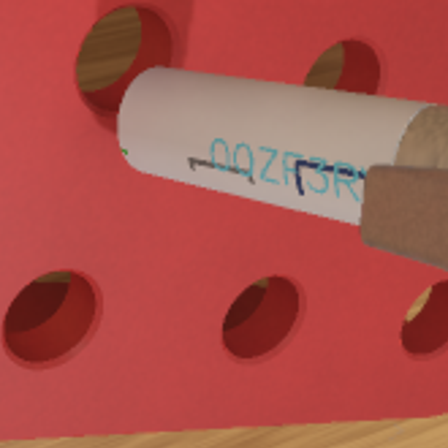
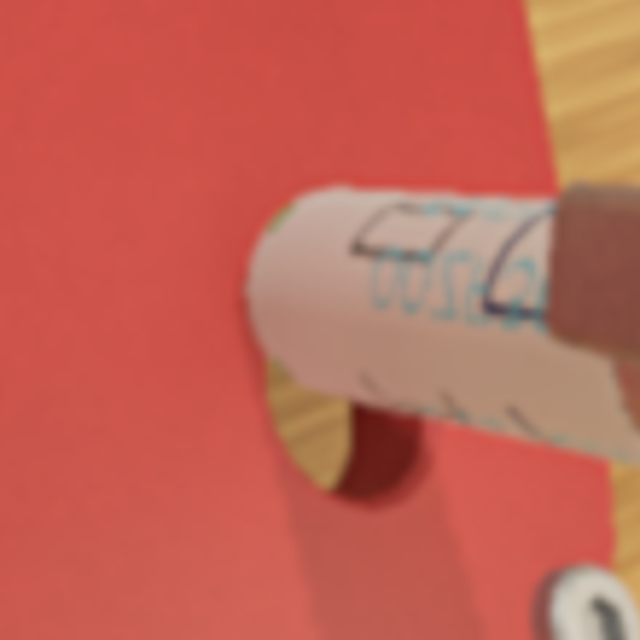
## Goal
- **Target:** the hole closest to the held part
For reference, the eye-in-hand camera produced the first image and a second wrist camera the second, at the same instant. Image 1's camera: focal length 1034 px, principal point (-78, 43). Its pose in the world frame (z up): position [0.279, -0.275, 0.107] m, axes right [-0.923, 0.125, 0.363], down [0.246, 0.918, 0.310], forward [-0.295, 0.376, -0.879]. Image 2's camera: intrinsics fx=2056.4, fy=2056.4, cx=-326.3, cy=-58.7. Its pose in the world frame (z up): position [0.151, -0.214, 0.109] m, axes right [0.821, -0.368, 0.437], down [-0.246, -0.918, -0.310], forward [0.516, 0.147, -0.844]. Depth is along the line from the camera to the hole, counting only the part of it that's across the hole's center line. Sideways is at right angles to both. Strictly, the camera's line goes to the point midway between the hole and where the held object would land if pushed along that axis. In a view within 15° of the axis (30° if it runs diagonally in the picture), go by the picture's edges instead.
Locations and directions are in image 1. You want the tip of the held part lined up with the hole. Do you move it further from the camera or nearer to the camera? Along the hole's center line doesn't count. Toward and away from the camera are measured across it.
Nearer
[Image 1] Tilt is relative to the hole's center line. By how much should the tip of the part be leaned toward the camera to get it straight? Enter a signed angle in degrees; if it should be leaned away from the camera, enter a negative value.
-6°
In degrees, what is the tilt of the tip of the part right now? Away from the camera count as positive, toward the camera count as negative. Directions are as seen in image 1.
-6°
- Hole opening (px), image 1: (128, 61)
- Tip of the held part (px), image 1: (151, 119)
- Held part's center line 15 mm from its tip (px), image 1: (284, 144)
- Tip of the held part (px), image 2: (335, 291)
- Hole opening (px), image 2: (355, 392)
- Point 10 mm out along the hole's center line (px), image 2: (501, 367)
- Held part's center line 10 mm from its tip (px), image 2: (451, 307)
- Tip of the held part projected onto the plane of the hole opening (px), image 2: (301, 298)
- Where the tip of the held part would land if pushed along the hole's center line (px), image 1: (138, 110)
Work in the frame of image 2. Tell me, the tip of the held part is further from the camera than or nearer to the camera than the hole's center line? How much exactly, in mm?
Nearer, 1.9 mm
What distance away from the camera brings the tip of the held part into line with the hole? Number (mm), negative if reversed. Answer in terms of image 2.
+1.9
